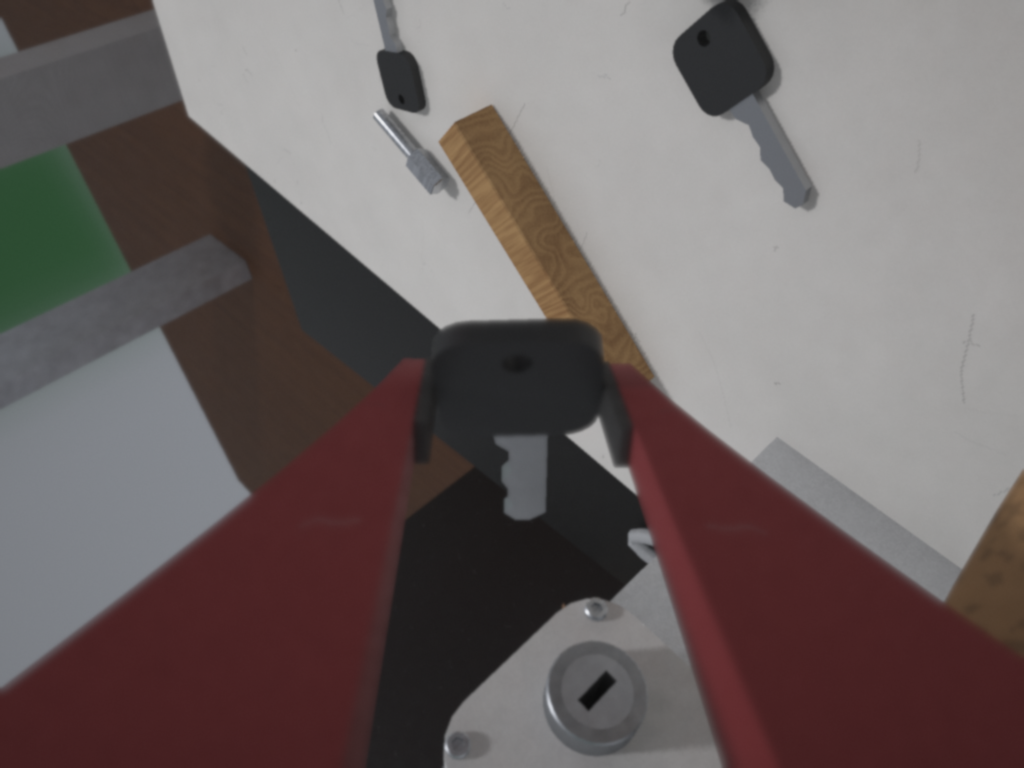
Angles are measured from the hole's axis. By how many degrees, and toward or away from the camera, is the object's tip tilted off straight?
5 degrees, away from the camera.

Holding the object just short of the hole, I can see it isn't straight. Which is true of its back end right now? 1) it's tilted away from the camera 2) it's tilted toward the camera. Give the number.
2

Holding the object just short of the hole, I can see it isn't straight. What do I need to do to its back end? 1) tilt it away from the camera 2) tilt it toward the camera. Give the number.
1

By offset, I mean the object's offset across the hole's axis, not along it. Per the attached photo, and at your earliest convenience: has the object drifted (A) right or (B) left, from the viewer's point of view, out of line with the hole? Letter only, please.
B

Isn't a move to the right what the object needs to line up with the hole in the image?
Yes

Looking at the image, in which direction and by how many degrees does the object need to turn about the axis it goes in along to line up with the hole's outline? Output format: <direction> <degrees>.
counterclockwise 44

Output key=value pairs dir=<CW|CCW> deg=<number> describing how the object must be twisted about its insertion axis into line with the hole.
dir=CCW deg=44

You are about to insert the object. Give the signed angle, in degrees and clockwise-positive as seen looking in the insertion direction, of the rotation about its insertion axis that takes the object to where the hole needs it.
-44°

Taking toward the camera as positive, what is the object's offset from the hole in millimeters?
-17 mm

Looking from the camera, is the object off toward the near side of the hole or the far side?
Far side

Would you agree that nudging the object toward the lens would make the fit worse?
No

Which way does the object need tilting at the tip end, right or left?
Left
